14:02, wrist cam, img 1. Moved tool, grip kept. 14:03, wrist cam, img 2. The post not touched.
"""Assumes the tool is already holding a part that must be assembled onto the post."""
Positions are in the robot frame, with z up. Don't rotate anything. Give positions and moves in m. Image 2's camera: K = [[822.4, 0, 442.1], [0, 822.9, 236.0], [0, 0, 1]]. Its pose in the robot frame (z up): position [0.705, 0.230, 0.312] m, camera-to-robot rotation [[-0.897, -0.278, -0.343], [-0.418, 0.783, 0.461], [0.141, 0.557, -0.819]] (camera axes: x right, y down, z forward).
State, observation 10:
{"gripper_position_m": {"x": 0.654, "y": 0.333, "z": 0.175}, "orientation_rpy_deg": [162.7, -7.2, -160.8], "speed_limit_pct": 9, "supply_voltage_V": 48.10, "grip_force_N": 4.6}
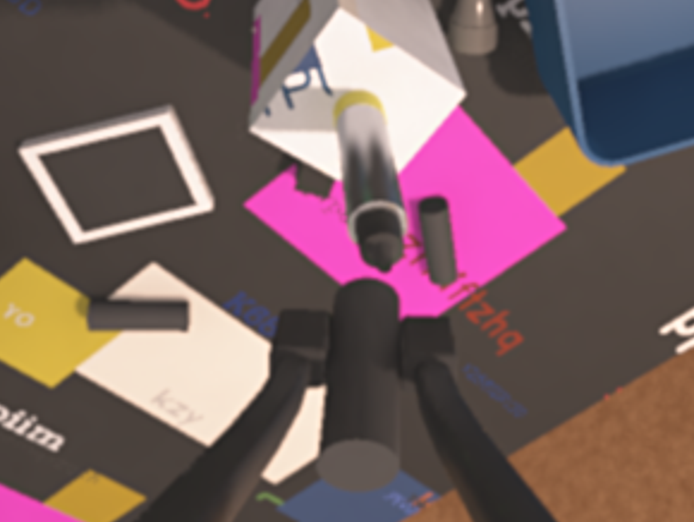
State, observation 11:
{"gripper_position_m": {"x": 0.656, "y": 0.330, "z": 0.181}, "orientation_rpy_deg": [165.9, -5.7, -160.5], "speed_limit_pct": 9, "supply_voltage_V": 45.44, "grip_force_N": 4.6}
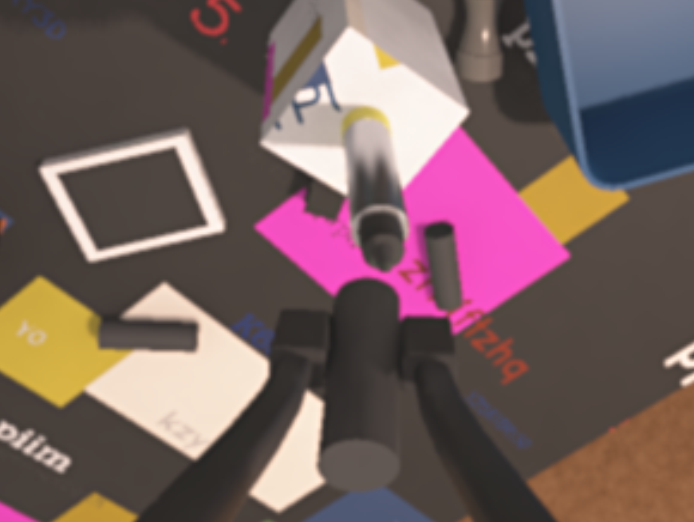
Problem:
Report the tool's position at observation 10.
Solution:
{"x": 0.654, "y": 0.333, "z": 0.175}
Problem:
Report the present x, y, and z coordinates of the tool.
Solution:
{"x": 0.656, "y": 0.330, "z": 0.181}
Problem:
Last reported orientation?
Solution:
[165.9, -5.7, -160.5]
